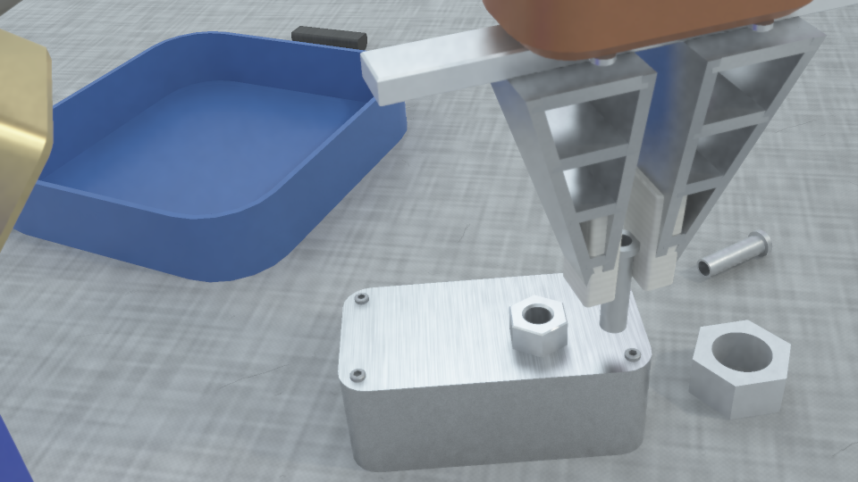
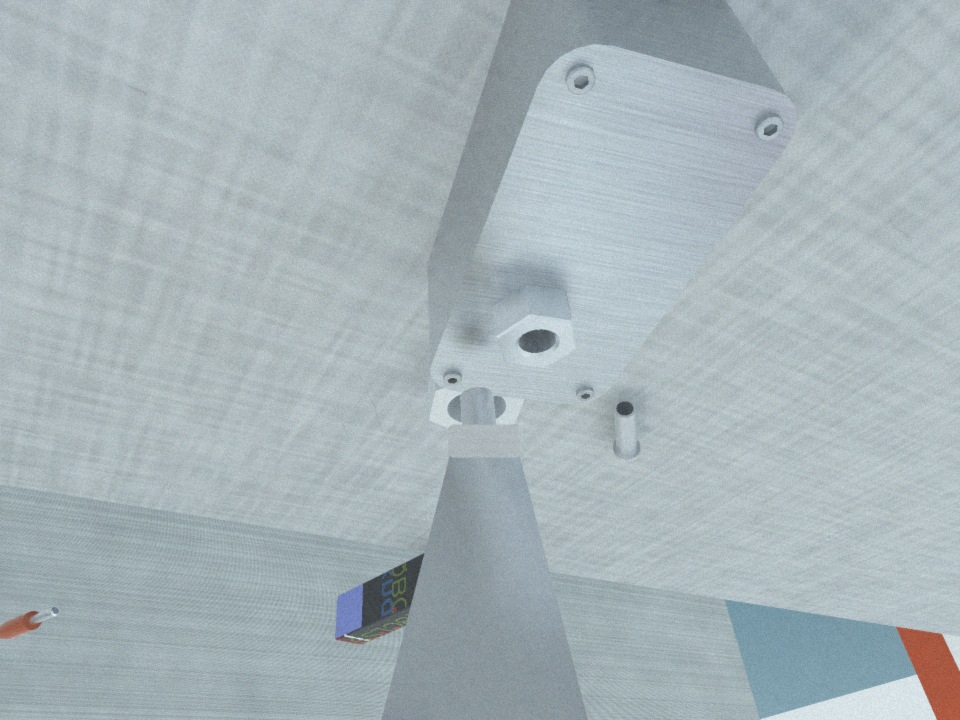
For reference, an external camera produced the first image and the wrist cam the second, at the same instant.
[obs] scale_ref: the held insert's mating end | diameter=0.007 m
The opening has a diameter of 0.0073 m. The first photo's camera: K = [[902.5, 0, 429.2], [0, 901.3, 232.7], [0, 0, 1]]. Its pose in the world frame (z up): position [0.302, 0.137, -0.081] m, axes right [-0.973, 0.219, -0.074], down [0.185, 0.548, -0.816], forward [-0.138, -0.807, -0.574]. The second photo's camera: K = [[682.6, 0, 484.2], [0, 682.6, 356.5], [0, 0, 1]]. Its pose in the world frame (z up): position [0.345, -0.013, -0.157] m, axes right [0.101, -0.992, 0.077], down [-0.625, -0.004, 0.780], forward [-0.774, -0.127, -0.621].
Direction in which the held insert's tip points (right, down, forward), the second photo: [-0.08, -0.80, 0.59]
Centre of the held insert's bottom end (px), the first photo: (612, 324)
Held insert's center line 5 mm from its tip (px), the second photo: (478, 416)
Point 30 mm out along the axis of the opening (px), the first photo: (537, 221)
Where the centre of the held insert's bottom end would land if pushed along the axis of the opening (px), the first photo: (612, 325)
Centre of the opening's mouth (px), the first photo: (537, 313)
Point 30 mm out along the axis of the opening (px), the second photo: (560, 482)
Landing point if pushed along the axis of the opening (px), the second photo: (476, 395)
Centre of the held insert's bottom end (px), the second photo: (476, 396)
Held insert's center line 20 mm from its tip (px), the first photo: (618, 262)
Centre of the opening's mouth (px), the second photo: (537, 343)

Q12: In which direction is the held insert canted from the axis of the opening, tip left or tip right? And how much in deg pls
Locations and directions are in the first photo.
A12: Left, 2°

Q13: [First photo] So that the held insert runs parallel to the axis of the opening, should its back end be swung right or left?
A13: Left

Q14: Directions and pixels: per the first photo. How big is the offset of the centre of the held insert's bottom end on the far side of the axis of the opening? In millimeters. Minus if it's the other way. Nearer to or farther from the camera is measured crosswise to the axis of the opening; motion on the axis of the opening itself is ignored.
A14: -3.5

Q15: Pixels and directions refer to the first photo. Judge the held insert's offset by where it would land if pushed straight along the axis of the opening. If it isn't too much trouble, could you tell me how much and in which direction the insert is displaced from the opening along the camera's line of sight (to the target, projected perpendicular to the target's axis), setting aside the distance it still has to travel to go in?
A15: 3.5 mm toward the camera
